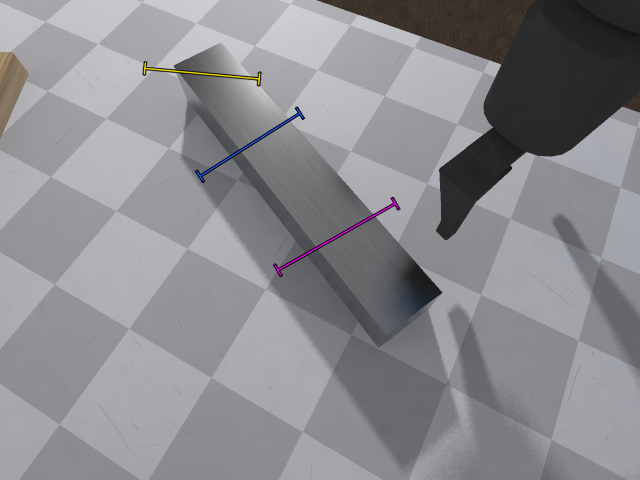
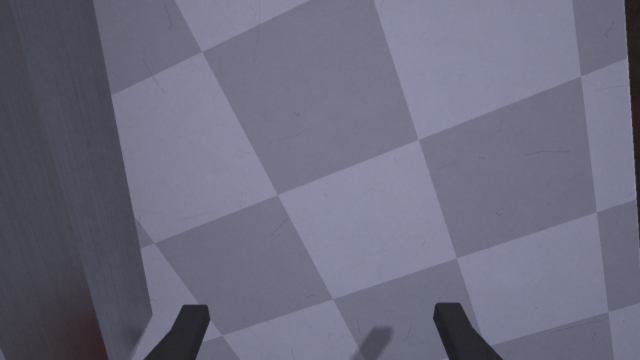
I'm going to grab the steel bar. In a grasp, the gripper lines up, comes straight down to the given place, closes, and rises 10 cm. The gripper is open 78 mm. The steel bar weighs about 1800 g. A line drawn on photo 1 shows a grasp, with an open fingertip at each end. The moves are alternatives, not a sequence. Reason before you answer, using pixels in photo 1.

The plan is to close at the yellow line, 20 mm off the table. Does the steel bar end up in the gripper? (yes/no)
Open fingertips: (144, 68) and (259, 78)
Way in: clear.
The fingers overlap it by 11 mm from their tips.
They meet a corner or a slope.
That's too steep for friction to hold.
Answer: no

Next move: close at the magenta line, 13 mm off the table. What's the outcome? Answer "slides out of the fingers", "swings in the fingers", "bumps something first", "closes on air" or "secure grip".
Open fingertips: (277, 270) and (395, 203)
Way in: clear.
The fingers overlap it by 18 mm from their tips.
Width at the pads: 35 mm
Once gripped, the pads press on it about 5° from head-on.
Weight: about 1800 g
Center of mass: (291, 178), 46 mm horizontally from the middle of where it's gripped
That's more twist than the pads can resist.
Answer: swings in the fingers
